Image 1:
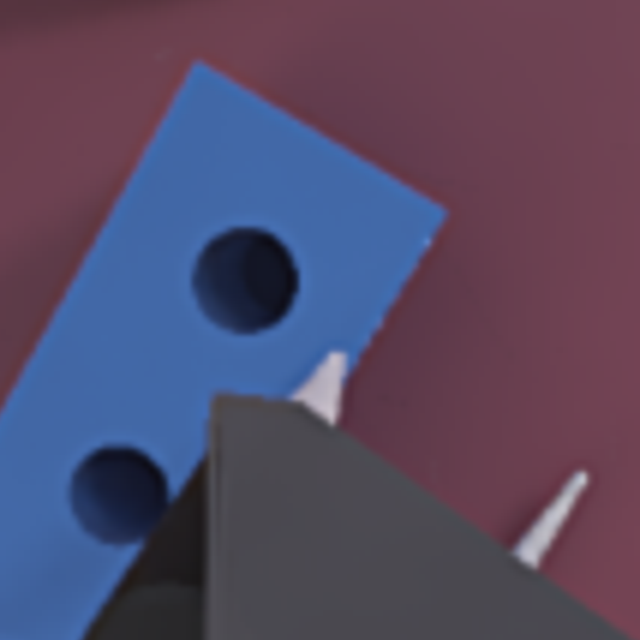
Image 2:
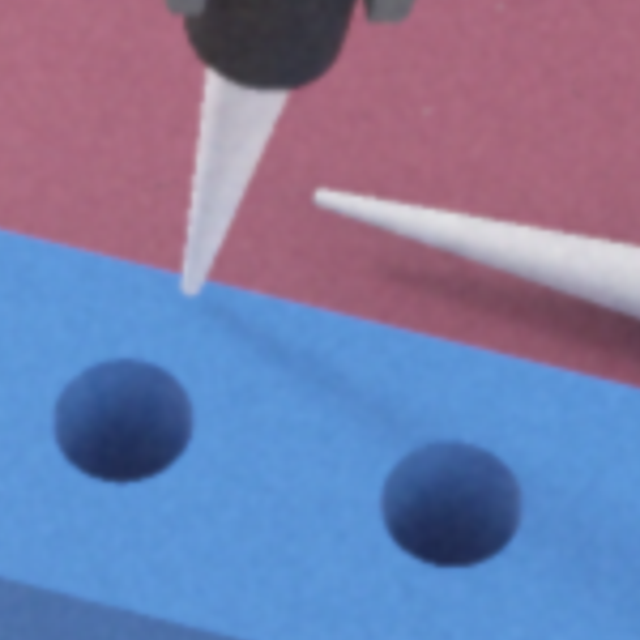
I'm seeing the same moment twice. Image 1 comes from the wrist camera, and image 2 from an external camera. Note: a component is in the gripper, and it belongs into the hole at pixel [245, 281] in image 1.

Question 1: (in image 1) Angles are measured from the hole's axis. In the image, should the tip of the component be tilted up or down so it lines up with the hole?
down
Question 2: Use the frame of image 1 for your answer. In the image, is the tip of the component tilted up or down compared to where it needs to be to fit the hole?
up
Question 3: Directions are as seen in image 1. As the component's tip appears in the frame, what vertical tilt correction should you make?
Tip tilted down
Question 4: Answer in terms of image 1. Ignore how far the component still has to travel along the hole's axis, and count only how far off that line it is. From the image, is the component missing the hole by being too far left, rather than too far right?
No
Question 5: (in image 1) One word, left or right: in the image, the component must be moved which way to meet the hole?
left
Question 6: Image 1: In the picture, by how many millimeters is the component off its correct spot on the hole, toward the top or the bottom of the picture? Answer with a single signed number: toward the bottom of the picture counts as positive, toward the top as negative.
+10.0 mm
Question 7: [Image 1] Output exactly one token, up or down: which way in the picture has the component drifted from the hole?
down
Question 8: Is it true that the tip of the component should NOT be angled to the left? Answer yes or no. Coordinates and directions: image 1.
no
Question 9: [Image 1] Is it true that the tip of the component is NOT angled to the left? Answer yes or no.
yes
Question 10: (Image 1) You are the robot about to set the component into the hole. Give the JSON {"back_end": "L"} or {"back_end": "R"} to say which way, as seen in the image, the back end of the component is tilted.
{"back_end": "L"}
